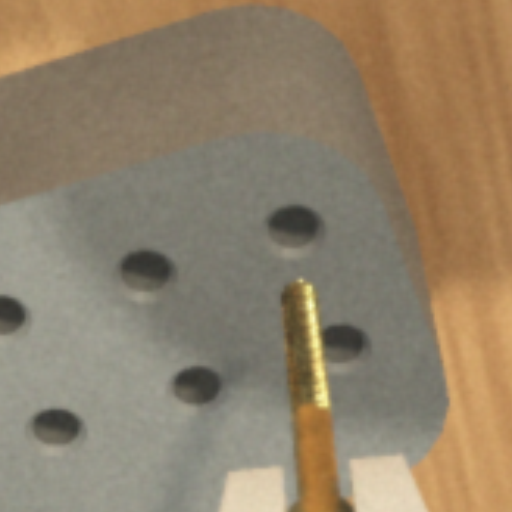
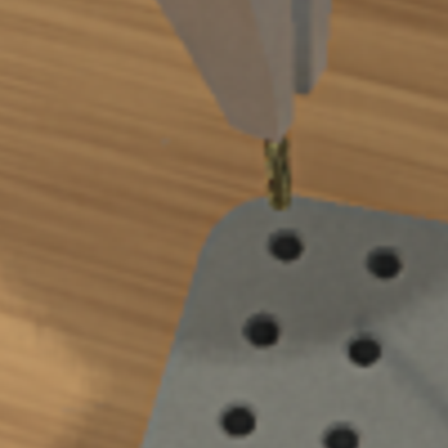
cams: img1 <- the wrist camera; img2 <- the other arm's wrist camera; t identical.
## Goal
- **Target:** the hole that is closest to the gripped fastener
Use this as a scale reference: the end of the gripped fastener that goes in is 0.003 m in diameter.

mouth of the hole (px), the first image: [293, 232]
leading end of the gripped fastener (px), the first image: [299, 295]
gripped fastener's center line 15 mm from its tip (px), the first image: [311, 421]
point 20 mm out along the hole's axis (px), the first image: [309, 385]
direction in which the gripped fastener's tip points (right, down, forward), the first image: [-0.06, -0.49, 0.87]
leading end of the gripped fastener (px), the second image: [279, 202]
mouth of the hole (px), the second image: [287, 245]
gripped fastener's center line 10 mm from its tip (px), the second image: [277, 156]
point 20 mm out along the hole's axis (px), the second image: [281, 155]
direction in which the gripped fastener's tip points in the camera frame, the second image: [-0.03, 0.60, 0.80]
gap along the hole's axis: 10 mm
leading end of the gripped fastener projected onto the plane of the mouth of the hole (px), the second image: [282, 243]
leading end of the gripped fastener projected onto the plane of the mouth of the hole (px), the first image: [292, 225]

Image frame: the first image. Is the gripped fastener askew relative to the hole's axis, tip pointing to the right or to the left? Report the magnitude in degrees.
0°
